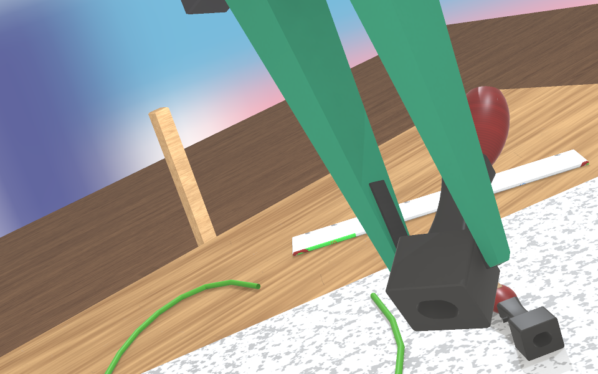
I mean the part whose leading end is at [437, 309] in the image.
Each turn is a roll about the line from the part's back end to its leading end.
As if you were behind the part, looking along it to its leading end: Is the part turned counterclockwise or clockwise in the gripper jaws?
Counterclockwise
